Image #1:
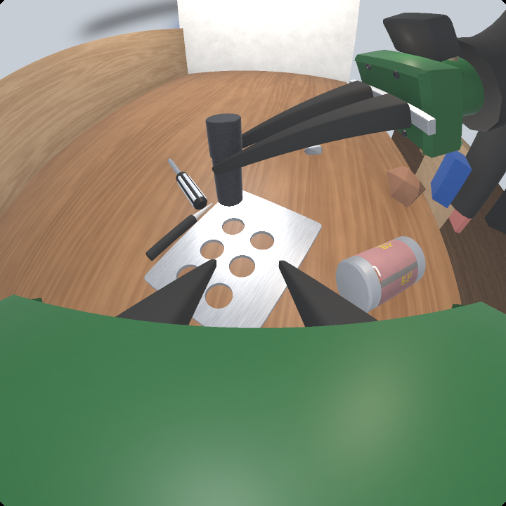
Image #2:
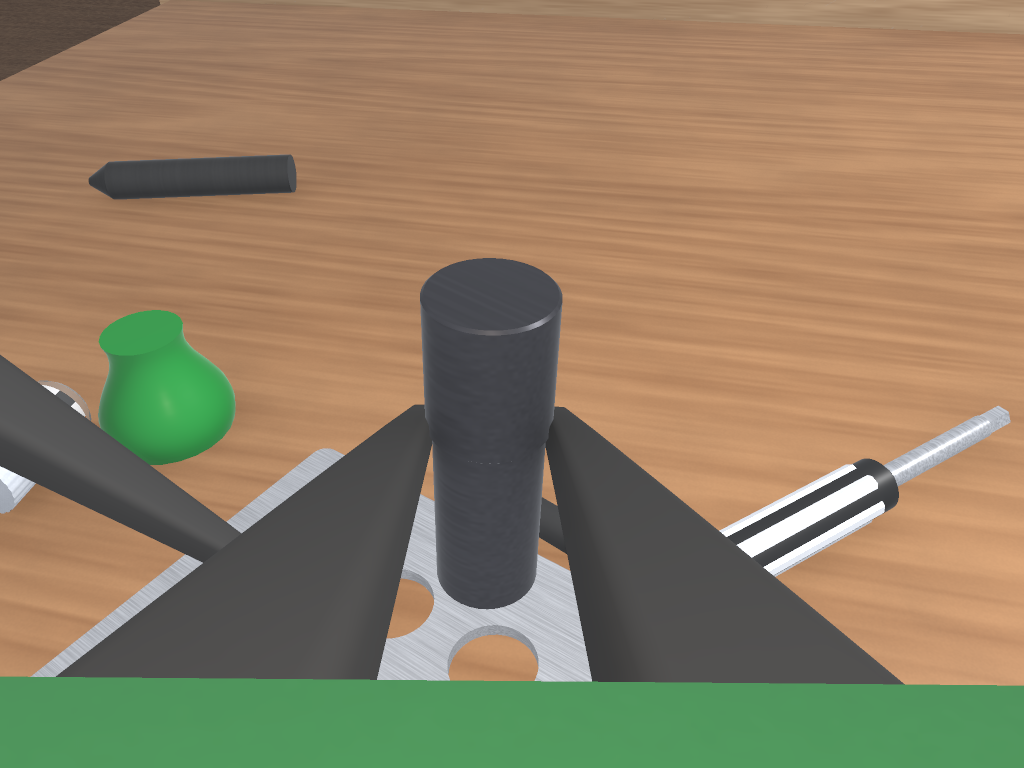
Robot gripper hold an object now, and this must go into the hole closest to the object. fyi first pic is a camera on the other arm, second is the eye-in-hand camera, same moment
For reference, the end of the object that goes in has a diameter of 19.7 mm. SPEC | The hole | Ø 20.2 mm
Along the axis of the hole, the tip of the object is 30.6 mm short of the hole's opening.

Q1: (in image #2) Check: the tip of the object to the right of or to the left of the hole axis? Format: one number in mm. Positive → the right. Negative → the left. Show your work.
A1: Lower end at (486, 573), hole at (493, 663)
Gap along the axis ≈ 30.6 mm
Pushed straight in, it lands at (493, 663)
Its miss has a component of 0.0 px to the left
Scale that way ≈ 4.54 px/mm
Offset = 0.0 / 4.54 = 0.0 mm
Answer: 0.0

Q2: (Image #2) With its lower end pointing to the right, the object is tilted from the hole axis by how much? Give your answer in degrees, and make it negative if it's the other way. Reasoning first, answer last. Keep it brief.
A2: Lower end at (486, 573)
50 mm back along its center line: (490, 372)
If it were straight, that would be at (472, 373)
The difference has a component of 17.3 px to the right
At about 6.13 px/mm, that's 17.3 / 6.13 = 2.8 mm
Its top leans asin(2.8 / 50) = 3° that way, so its lower end points to the left
Answer: -3
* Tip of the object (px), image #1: (230, 199)
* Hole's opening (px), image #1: (233, 226)
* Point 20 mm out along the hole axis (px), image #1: (231, 209)
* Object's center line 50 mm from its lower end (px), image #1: (224, 139)
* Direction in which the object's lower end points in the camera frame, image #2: [-0.03, 0.79, 0.61]
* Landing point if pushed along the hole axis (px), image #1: (233, 226)
